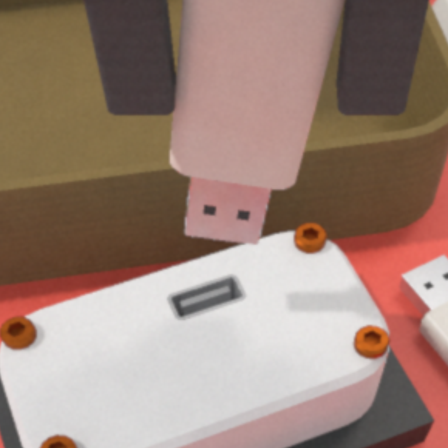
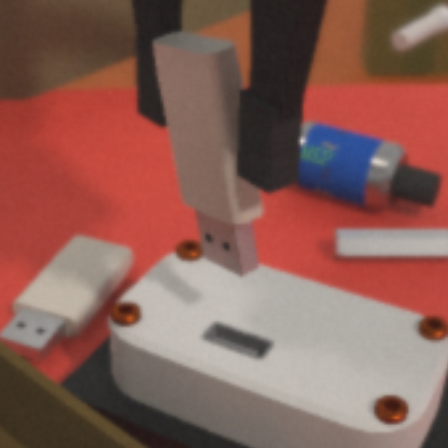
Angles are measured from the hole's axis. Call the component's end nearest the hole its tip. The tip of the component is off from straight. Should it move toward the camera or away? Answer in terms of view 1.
away

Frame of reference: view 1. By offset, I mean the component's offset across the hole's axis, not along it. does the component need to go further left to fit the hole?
yes

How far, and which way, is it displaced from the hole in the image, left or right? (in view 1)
4 mm right

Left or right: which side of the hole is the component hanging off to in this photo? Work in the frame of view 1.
right

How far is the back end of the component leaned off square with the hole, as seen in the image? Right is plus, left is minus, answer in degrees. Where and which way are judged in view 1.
11°

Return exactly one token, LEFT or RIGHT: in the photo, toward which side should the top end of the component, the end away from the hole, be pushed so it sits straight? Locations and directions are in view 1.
LEFT

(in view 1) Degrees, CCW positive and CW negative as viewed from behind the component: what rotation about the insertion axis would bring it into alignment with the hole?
23°

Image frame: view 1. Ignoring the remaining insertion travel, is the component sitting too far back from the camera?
No.

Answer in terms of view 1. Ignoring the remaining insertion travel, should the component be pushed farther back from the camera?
Yes.

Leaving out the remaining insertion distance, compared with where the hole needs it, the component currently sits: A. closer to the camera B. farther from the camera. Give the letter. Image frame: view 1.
A
